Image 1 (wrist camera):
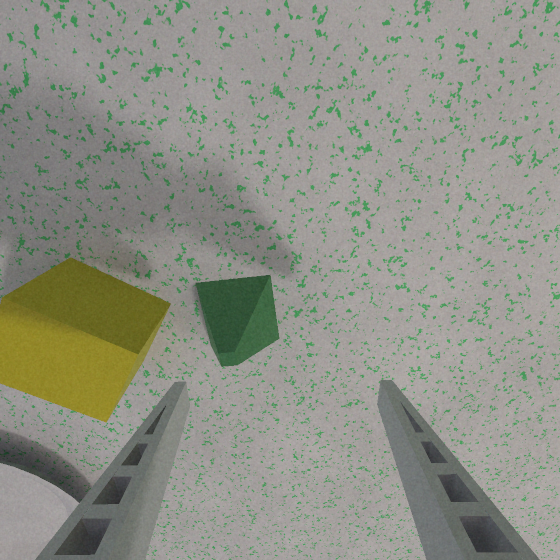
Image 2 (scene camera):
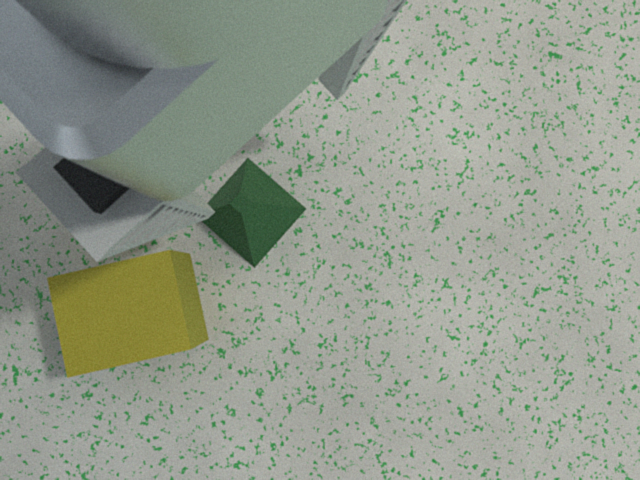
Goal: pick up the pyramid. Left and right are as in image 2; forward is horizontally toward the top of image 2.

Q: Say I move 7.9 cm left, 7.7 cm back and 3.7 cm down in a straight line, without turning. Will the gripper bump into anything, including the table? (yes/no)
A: yes
